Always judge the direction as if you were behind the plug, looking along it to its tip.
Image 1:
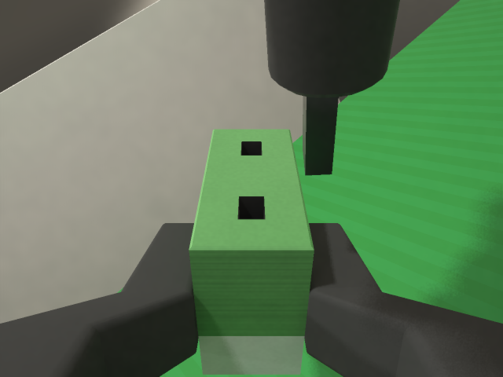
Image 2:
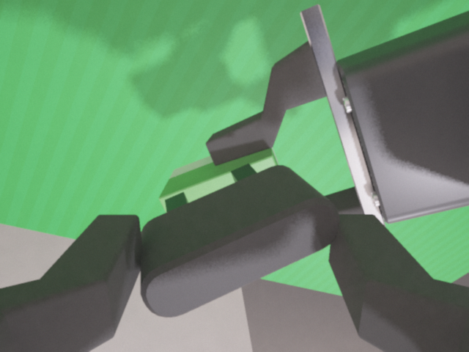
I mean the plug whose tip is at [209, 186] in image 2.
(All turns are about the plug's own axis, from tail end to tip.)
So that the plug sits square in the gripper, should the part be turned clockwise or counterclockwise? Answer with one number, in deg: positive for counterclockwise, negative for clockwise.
-20

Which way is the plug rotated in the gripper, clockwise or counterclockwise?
counterclockwise
